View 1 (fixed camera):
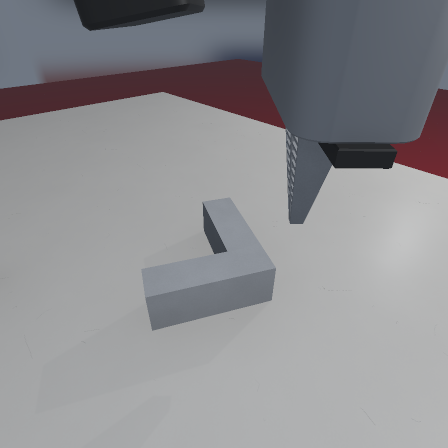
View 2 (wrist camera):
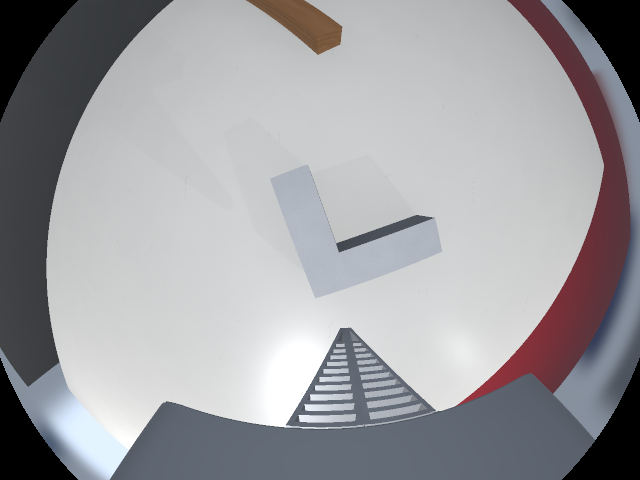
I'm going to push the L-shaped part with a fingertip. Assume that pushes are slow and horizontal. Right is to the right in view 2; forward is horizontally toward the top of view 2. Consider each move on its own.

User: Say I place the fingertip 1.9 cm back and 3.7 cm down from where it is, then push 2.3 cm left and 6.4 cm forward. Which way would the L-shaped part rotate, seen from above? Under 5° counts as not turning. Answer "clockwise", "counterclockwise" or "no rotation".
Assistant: clockwise

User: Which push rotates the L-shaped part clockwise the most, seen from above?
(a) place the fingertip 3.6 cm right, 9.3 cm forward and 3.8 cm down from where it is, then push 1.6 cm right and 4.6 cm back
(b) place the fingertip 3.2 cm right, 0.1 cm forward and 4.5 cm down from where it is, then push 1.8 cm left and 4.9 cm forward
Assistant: (a)

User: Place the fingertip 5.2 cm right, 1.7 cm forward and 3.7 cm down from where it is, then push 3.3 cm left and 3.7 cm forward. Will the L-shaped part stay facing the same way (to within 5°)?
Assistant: No.

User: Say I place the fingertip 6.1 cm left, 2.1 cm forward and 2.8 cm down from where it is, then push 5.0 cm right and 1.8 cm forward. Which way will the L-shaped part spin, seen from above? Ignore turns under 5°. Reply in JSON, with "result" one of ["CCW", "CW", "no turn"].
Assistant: {"result": "no turn"}

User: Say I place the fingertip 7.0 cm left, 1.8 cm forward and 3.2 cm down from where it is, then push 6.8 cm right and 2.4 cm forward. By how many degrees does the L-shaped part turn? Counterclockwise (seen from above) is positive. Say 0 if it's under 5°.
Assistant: 0

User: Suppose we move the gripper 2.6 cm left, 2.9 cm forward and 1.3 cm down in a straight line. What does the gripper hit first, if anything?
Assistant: Nothing
